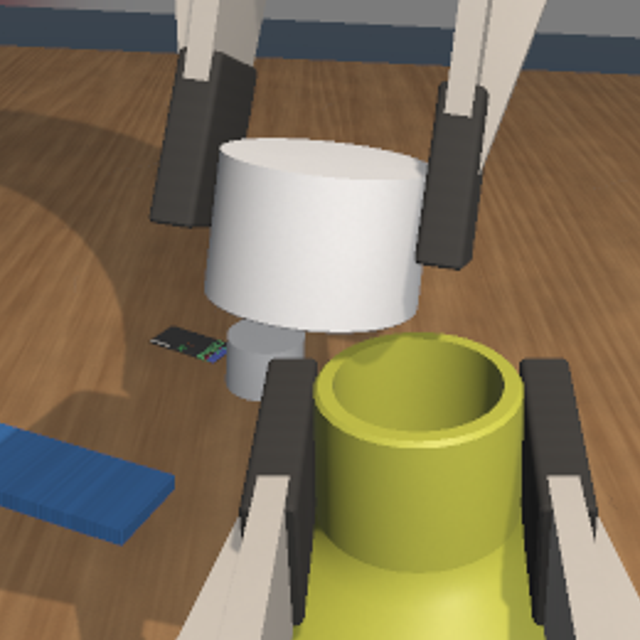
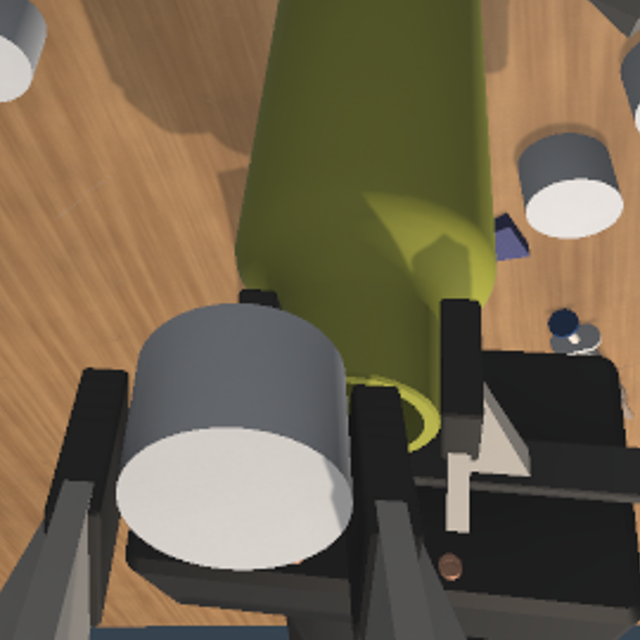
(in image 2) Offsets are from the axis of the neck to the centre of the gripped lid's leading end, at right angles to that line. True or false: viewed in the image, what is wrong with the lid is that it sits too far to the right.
False
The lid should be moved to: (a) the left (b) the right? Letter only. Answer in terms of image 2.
b
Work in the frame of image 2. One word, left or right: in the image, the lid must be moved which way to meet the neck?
right
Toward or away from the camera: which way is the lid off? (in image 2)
Toward the camera
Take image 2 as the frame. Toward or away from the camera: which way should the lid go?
Away from the camera
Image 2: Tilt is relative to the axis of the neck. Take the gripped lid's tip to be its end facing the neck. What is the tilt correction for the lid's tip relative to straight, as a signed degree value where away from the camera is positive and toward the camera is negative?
-11°
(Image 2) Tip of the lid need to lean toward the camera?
Yes
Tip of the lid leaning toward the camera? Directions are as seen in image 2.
No
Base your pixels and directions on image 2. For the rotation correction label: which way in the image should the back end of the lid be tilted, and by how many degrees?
Left, 5°
